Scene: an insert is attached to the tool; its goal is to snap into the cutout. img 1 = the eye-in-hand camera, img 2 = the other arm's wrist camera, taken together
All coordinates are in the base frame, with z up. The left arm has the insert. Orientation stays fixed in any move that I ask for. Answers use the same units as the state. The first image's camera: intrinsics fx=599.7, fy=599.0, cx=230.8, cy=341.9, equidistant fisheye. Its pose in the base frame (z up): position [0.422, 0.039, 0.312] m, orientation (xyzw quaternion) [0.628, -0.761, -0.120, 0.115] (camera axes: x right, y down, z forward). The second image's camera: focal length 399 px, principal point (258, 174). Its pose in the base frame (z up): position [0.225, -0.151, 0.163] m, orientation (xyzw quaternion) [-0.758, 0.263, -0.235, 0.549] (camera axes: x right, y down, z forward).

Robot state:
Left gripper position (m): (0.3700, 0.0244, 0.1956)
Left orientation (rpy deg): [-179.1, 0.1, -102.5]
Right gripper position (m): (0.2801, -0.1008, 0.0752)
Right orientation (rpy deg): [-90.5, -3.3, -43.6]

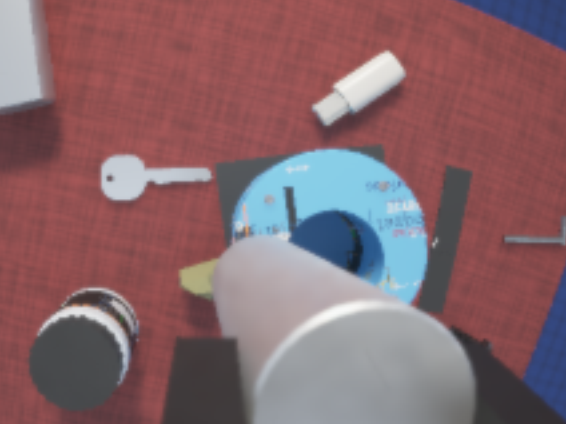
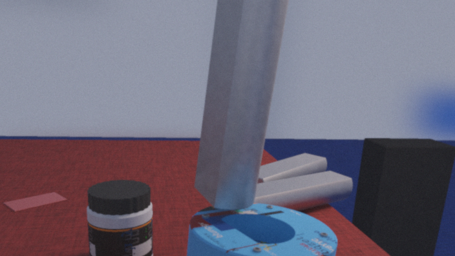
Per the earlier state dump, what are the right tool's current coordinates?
(0.2801, -0.1008, 0.0752)
